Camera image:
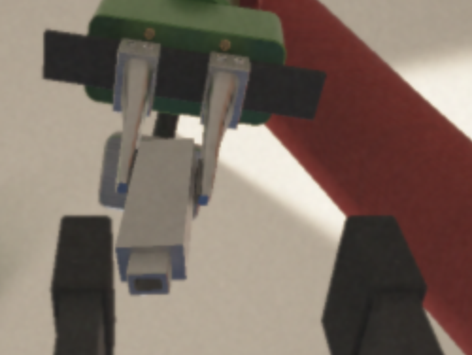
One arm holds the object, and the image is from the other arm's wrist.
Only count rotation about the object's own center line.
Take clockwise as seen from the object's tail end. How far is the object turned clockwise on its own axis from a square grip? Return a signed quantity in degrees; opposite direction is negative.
13
